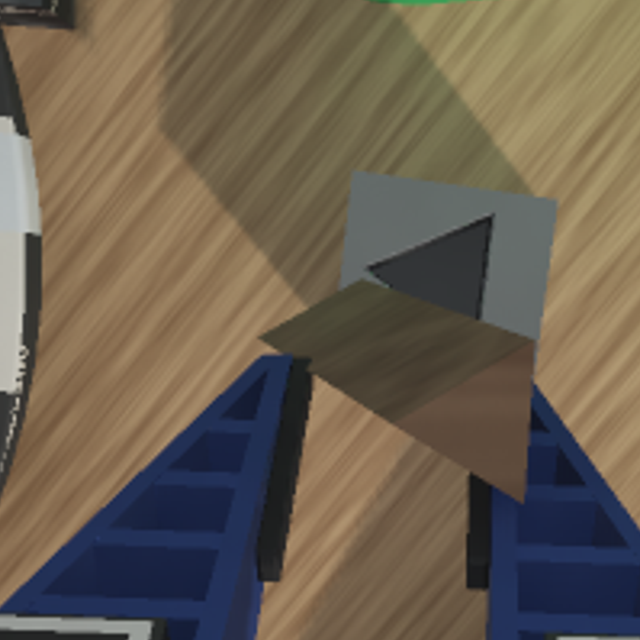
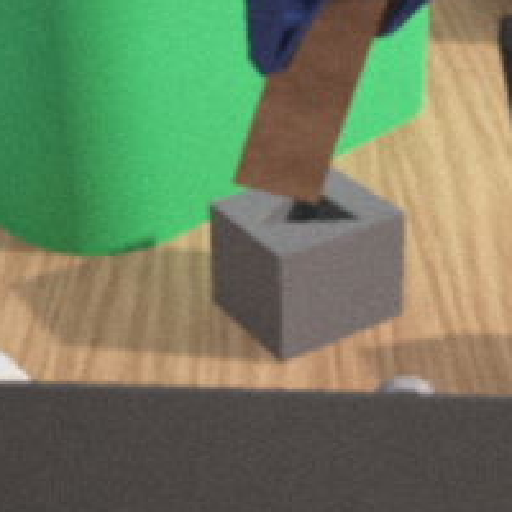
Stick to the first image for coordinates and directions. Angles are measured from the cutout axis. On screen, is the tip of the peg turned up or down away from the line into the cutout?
up

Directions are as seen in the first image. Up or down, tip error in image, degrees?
Up 6°

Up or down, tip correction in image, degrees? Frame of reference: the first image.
Down 6°

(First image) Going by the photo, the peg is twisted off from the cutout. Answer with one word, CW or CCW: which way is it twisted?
CCW

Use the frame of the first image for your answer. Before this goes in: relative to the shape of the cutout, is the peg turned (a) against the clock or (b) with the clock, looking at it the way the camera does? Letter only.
a

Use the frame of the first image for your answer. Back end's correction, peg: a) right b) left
b

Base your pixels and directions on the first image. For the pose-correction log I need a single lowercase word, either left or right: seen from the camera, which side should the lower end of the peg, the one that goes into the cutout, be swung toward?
right

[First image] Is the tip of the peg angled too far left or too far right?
Too far left

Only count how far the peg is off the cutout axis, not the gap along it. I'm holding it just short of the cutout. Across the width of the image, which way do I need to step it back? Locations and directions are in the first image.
To the right.

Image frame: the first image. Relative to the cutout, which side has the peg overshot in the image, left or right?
Left

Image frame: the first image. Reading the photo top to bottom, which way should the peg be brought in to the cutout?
Toward the top
